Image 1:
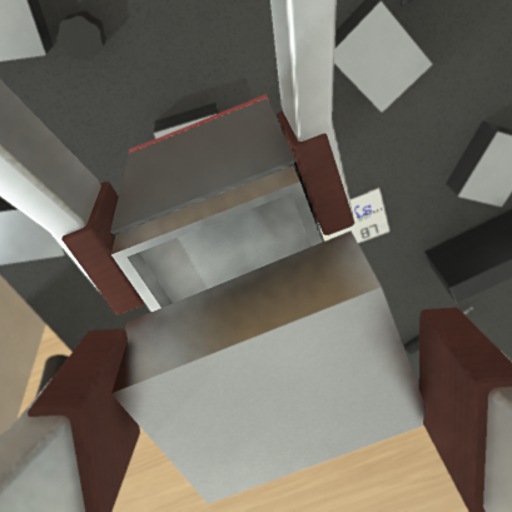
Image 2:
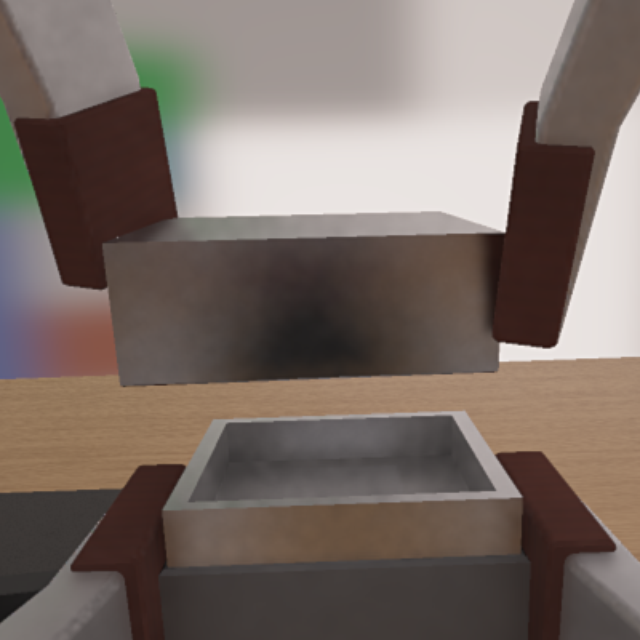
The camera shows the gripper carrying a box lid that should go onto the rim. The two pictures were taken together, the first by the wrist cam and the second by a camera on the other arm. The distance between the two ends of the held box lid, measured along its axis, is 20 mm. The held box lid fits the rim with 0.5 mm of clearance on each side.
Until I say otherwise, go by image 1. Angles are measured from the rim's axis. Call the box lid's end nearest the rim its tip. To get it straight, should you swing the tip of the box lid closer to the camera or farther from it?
closer
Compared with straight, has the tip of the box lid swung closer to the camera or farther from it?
farther
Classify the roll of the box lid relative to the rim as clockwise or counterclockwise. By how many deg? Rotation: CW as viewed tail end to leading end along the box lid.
2° counterclockwise
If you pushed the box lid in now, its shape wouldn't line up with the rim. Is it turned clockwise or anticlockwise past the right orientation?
It's turned anticlockwise past it.
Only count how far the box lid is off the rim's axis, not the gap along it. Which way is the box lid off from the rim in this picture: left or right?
right
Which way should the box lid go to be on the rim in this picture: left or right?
left
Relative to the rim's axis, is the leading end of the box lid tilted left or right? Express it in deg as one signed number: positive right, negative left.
1
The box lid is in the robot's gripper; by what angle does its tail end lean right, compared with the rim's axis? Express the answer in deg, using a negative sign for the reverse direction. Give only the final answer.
-1
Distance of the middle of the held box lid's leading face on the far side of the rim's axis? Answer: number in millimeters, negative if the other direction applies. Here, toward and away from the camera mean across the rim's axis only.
8.8
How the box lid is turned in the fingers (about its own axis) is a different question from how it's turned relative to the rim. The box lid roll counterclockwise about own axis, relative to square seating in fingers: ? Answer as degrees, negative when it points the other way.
19
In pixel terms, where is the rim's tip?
(232, 272)
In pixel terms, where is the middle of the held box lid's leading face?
(271, 339)
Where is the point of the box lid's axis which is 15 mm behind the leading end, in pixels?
(279, 388)
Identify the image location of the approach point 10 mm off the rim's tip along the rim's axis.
(235, 298)
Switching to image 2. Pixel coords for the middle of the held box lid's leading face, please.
(311, 340)
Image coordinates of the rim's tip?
(340, 451)
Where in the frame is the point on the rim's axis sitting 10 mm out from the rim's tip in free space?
(338, 393)
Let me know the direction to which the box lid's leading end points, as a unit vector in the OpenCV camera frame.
[0.02, 0.96, 0.27]
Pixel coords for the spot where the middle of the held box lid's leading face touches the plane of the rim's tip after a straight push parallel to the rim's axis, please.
(314, 430)
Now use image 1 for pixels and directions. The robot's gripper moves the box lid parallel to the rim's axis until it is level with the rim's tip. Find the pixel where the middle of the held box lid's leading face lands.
(262, 292)
